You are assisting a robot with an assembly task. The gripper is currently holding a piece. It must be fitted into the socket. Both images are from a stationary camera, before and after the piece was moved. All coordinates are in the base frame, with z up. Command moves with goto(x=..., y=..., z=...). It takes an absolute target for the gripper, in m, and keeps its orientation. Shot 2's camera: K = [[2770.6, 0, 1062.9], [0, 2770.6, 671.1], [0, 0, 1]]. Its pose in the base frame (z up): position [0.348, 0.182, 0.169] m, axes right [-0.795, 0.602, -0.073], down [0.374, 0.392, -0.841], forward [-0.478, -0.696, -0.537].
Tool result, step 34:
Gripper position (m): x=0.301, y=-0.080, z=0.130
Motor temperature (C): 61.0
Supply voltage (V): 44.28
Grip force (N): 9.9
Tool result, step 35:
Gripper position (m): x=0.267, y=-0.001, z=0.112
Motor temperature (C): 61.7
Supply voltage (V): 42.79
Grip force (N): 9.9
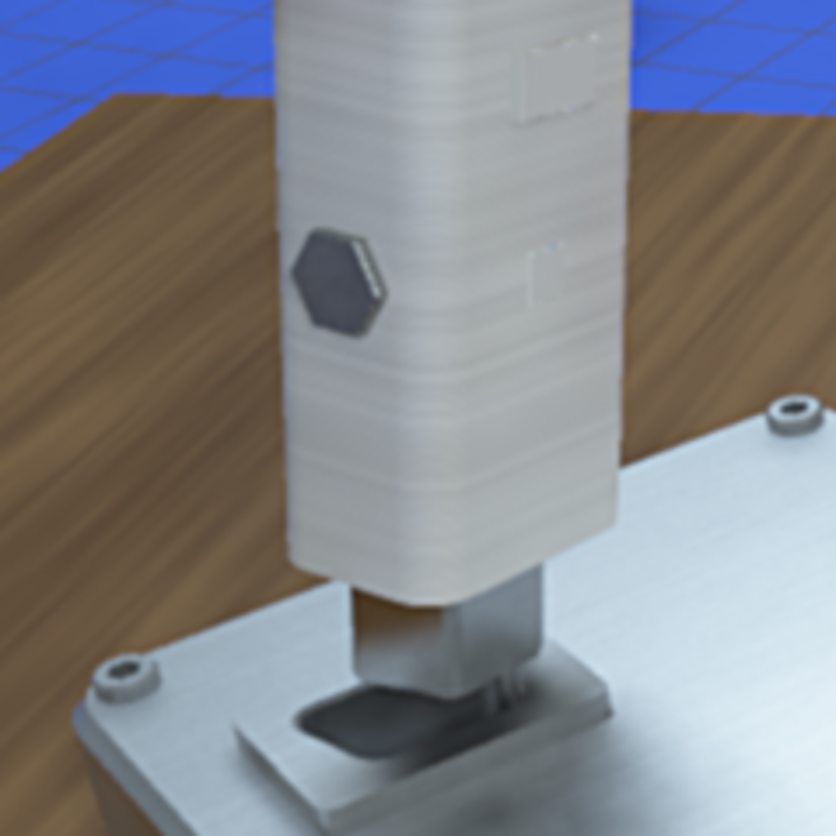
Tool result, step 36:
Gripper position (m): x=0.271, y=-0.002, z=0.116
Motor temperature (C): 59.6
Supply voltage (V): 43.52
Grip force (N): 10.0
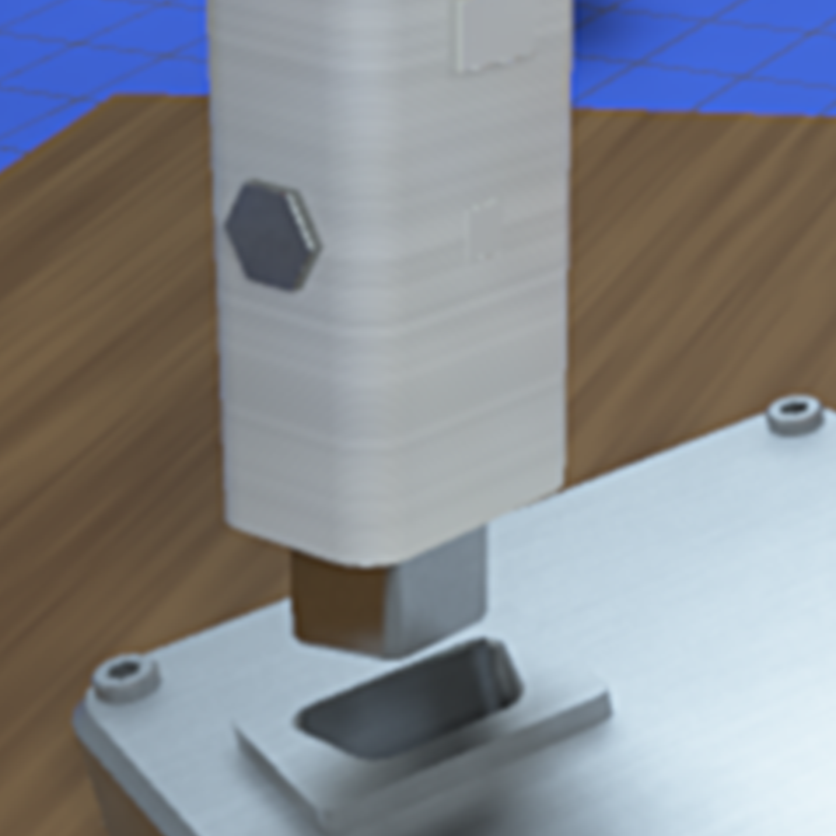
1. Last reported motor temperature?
59.6 C

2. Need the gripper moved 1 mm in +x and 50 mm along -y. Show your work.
Now at x=0.271, y=-0.002, z=0.116
Move by x=0.001, y=-0.050, z=0.000
x: 0.271 + 0.001 = 0.272
y: -0.002 - 0.050 = -0.052
z: 0.116 + 0.000 = 0.116
Answer: goto(x=0.272, y=-0.052, z=0.116)

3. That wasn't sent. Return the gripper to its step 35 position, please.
goto(x=0.267, y=-0.001, z=0.112)
